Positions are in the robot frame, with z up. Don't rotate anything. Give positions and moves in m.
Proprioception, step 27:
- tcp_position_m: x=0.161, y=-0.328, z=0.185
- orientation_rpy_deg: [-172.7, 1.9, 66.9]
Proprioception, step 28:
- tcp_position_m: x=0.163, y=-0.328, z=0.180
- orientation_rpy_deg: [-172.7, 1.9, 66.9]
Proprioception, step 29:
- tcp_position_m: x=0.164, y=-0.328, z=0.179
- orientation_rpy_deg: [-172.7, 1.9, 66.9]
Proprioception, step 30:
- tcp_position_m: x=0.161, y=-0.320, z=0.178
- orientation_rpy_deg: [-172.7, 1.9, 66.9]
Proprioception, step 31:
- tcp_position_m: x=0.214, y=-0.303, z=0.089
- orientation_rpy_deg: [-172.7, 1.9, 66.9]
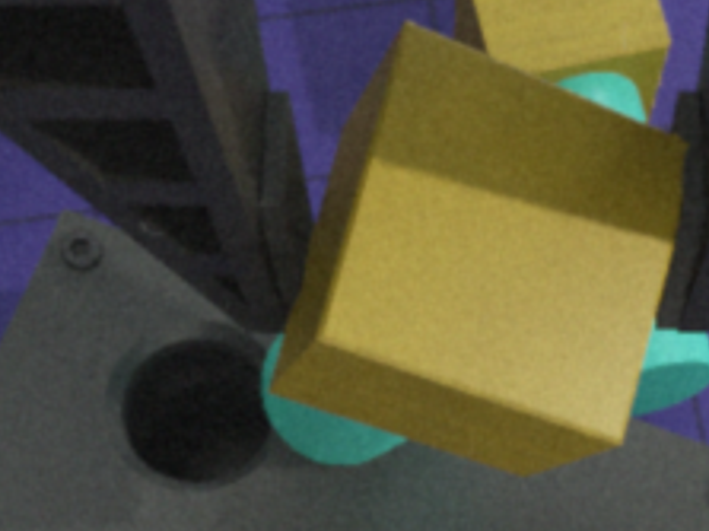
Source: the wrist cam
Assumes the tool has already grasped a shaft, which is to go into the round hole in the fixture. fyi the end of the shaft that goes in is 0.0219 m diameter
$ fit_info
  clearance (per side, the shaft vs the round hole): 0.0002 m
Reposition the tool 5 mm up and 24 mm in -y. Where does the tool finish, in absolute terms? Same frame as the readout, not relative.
x=0.214, y=-0.327, z=0.094
